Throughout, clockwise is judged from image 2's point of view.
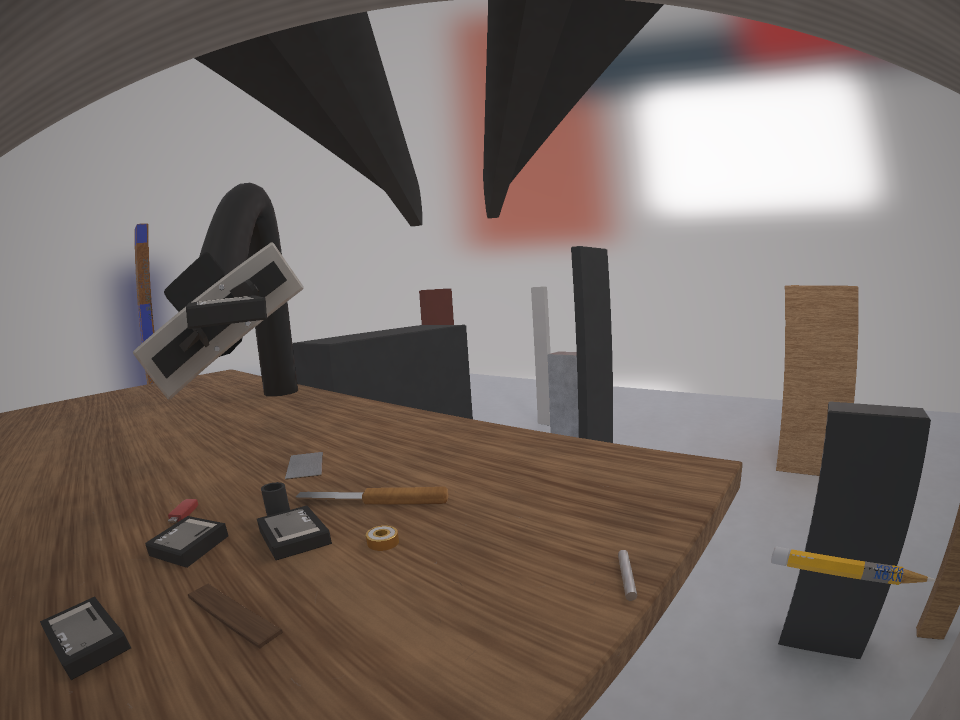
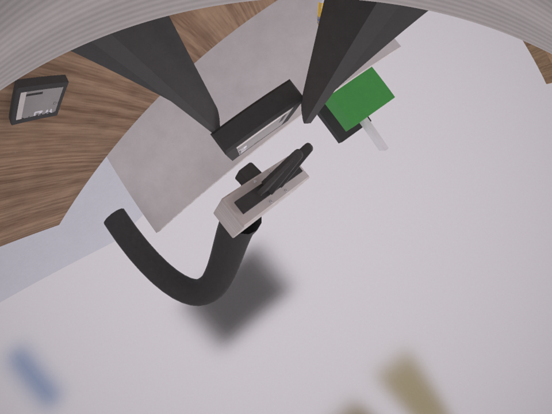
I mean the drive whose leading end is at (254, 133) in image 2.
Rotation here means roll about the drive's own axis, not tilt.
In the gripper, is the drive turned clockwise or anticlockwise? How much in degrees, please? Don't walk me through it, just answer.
31° anticlockwise

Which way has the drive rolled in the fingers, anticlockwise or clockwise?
anticlockwise
